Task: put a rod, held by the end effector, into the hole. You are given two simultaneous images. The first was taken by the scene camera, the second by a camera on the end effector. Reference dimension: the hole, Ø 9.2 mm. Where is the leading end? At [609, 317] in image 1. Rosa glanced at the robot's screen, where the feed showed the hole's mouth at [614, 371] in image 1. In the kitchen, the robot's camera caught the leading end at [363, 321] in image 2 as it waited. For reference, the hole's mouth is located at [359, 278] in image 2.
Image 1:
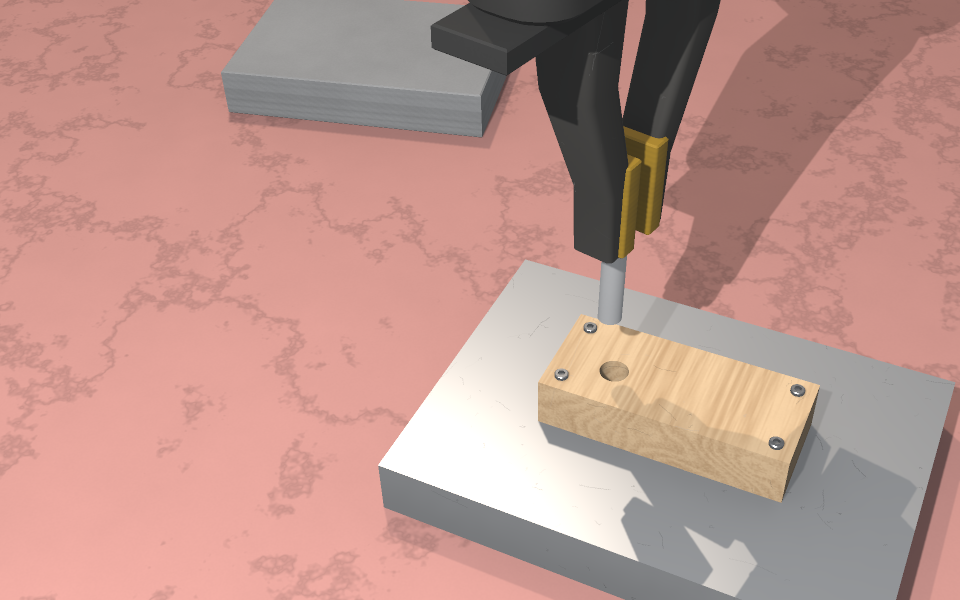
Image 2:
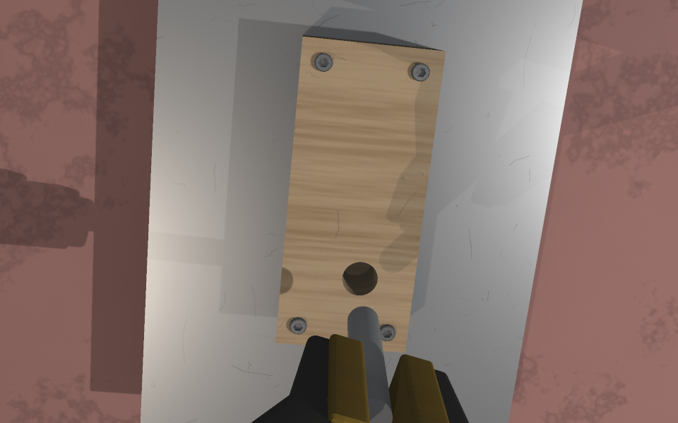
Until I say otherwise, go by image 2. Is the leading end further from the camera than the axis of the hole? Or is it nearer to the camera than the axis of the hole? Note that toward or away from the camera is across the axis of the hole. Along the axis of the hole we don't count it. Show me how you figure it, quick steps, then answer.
Image 2: leading end at [363, 321], hole at [359, 278]
Image 1: leading end at [609, 317], hole at [614, 371]
Let g be the gap along the axis, d the offset away from image 2's camera, and s the offset to the right in image 2
s ≈ -1.3 mm
In image 2 it looks 9.6 mm out along the axis: 0.35 g + 0.94 d + 0.01 s = 9.6
In image 1 it looks 16.0 mm out along the axis: 0.71 g + 0.03 d - 0.71 s = 16.0
Solving: g = 21.1 mm, d = 2.4 mm
Answer: Further

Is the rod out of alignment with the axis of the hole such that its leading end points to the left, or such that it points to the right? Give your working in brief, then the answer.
Leading end at [363, 321]
30 mm back along its center line: [368, 382]
If it were straight, that would be at [375, 383]
The difference has a component of 6.1 px to the left
At about 5.25 px/mm, that's 6.1 / 5.25 = 1.2 mm
Its rear end leans asin(1.2 / 30) = 2° that way, so its leading end points to the right
Answer: Right

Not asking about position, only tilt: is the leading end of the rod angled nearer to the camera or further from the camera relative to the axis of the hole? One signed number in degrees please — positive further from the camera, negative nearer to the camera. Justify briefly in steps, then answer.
Leading end at [363, 321]
30 mm back along its center line: [368, 382]
If it were straight, that would be at [375, 383]
The difference has a component of 2.3 px nearer to the camera
At about 4.75 px/mm, that's 2.3 / 4.75 = 0.5 mm
Its rear end leans asin(0.5 / 30) = 1° that way, so its leading end points further from the camera
Answer: 1

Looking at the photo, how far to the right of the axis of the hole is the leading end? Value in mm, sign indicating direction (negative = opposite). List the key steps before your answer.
Leading end at [363, 321], hole at [359, 278]
Gap along the axis ≈ 21.2 mm
Pushed straight in, it lands at [356, 288]
Its miss has a component of 5.0 px to the left
Scale that way ≈ 3.88 px/mm
Offset = 5.0 / 3.88 = 1.3 mm
Answer: -1.3
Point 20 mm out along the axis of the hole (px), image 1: [617, 323]
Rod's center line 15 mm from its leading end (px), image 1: [612, 278]
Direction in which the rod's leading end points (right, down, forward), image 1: [0.01, 0.77, 0.64]
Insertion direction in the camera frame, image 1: [0.03, 0.75, 0.66]
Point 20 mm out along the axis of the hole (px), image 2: [366, 308]
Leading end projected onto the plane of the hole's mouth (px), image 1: [606, 367]

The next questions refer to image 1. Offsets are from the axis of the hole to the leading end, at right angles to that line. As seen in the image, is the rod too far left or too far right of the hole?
Too far left

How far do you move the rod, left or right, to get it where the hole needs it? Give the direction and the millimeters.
2.3 mm right
